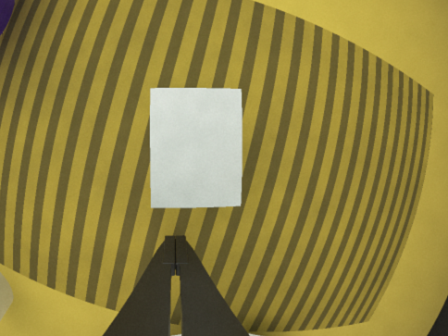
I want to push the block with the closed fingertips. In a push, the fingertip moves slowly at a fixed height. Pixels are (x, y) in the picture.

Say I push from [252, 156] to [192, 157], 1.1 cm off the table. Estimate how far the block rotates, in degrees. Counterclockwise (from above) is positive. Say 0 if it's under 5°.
-24

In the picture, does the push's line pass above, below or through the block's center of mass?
Below it

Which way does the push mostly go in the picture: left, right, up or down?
left
